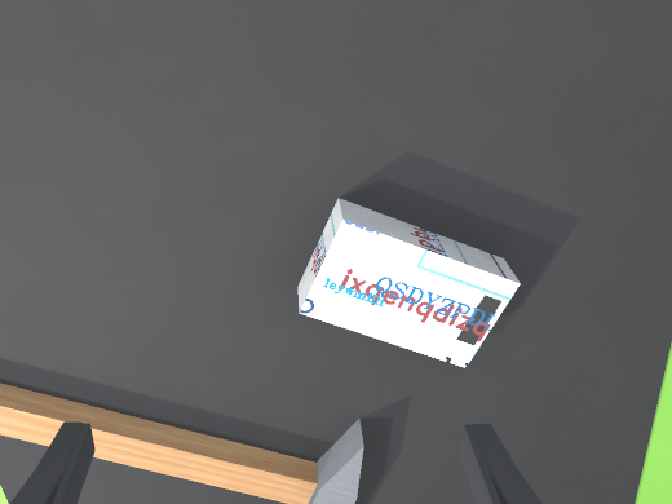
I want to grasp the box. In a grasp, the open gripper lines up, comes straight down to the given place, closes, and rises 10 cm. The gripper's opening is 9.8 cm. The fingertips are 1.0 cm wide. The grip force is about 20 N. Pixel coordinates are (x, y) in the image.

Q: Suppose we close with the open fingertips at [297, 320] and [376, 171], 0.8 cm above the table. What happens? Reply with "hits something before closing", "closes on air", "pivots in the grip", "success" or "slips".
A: success
